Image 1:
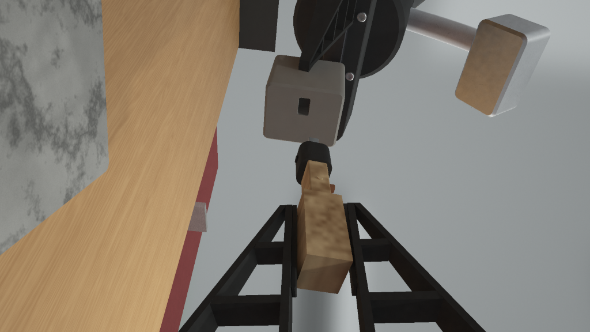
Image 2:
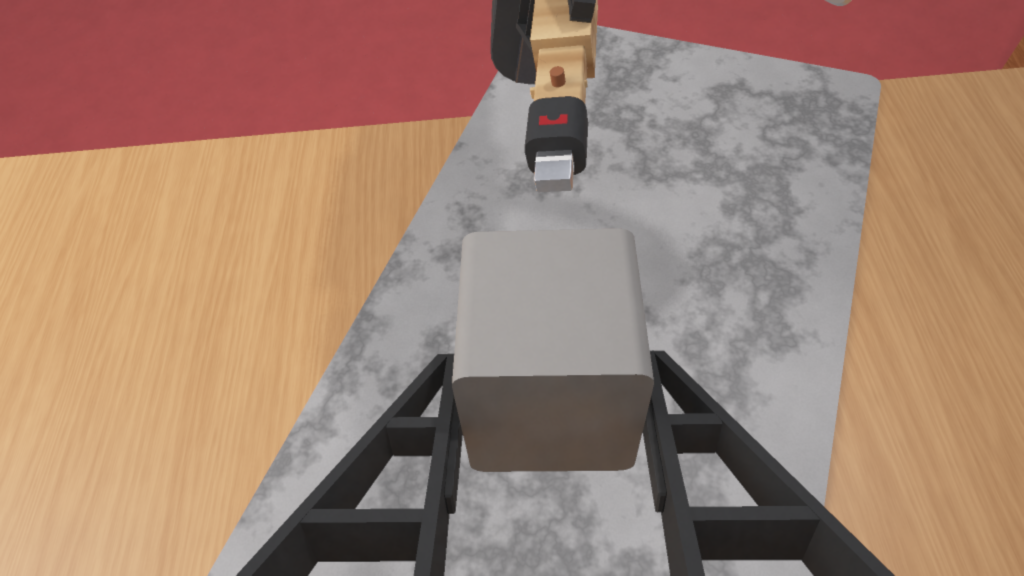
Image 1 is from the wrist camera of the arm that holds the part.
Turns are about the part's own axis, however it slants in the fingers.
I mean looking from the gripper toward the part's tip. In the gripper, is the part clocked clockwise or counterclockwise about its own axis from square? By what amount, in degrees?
17 degrees clockwise
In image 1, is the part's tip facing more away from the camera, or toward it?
away
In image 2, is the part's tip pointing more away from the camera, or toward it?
toward
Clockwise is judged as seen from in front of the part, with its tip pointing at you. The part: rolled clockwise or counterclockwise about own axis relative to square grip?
counterclockwise
